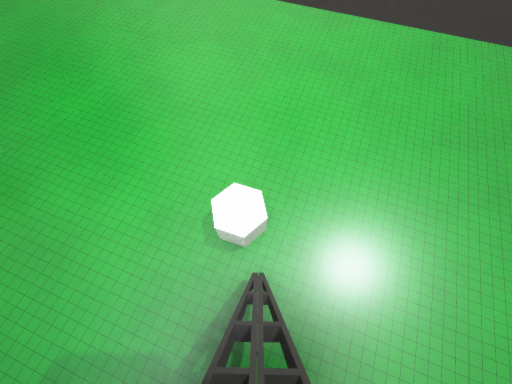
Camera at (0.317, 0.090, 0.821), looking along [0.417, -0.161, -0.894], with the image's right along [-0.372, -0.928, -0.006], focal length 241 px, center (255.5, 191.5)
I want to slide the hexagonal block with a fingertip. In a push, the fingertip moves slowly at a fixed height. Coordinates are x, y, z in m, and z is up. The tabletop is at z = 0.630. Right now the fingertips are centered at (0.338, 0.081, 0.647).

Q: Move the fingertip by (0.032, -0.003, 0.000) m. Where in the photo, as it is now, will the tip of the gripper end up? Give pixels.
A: (245, 232)

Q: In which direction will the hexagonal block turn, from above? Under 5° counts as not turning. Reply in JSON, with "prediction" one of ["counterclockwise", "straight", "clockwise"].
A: {"prediction": "straight"}
